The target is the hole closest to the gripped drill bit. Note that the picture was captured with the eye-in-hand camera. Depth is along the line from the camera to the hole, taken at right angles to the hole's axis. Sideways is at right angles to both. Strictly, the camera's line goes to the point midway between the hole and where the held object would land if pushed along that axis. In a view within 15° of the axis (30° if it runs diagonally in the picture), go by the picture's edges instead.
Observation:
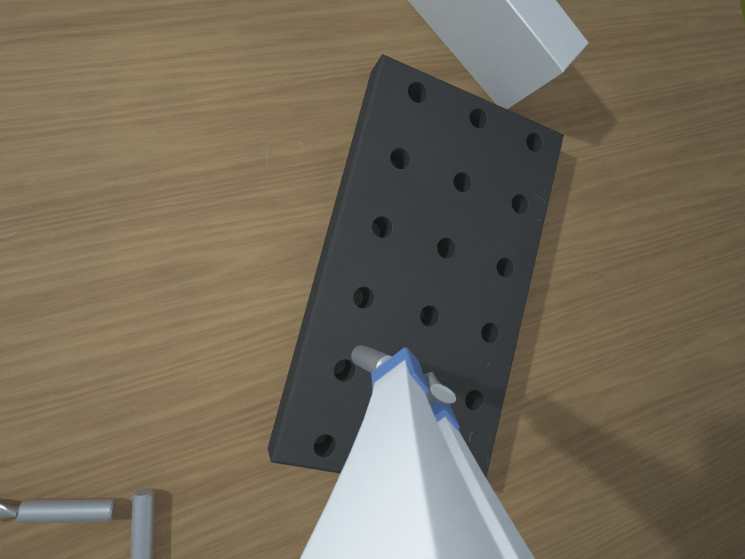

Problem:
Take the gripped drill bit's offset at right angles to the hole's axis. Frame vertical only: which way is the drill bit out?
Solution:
Toward the top
